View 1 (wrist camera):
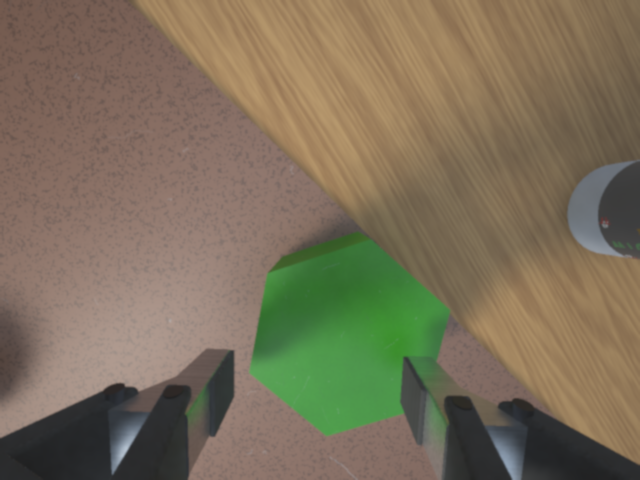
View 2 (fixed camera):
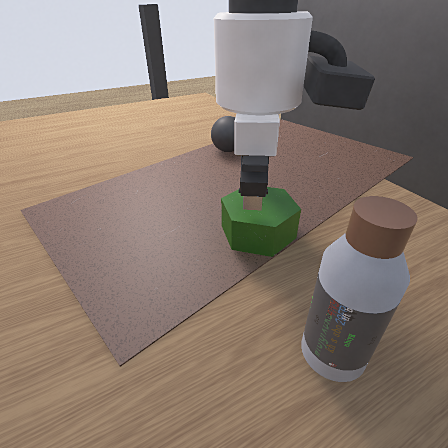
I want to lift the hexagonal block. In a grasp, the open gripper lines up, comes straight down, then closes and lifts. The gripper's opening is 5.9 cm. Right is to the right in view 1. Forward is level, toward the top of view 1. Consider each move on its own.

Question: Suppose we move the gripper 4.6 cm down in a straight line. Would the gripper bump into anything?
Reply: Yes.

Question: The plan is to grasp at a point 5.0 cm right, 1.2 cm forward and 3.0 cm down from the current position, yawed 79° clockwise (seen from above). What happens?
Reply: A finger catches its edge, and pushes it aside.

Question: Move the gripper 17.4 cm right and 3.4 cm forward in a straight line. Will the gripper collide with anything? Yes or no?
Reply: Yes
